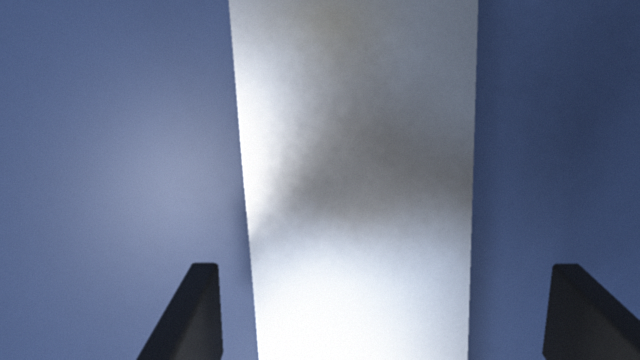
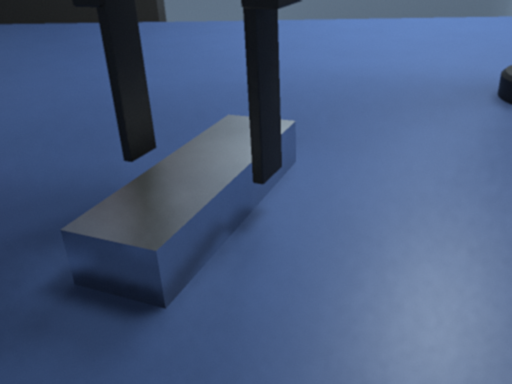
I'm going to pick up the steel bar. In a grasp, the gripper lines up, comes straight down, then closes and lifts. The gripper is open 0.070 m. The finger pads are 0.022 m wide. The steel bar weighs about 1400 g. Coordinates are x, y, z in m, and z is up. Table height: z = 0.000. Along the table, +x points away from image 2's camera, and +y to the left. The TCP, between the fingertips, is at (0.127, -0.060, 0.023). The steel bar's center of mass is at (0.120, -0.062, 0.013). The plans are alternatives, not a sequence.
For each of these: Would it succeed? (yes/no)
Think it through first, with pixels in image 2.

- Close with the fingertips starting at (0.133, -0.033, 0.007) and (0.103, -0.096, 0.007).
Open fingertips: (154, 189) and (272, 212)
Their height above the table: 0.007 m
Way in: clear.
The fingers overlap it by 0.019 m from their tips.
Width at the pads: 0.045 m
Once gripped, the pads press on it head-on.
Weight: about 1400 g
Center of mass: (204, 188), 0.001 m horizontally from the middle of where it's gripped
The pads can hold that.
Answer: yes

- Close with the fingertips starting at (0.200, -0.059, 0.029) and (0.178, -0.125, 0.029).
Open fingertips: (209, 109) and (317, 116)
Their height above the table: 0.029 m
Way in: clear.
Between the pads: nothing. They close 0.003 m short of it.
Answer: no

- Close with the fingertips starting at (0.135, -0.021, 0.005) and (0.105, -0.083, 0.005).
Open fingertips: (132, 192) and (247, 215)
Their height above the table: 0.005 m
Way in: clear.
The fingers overlap it by 0.022 m from their tips.
Width at the pads: 0.044 m
Once gripped, the pads press on it head-on.
Weight: about 1400 g
Center of mass: (204, 188), 0.005 m horizontally from the middle of where it's gripped
The pads can hold that.
Answer: yes

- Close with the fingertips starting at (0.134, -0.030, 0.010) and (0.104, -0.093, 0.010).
Open fingertips: (147, 184) and (266, 206)
Their height above the table: 0.010 m
Way in: clear.
The fingers overlap it by 0.017 m from their tips.
Width at the pads: 0.045 m
Once gripped, the pads press on it head-on.
Weight: about 1400 g
Center of mass: (204, 188), 0.002 m horizontally from the middle of where it's gripped
The pads can hold that.
Answer: yes
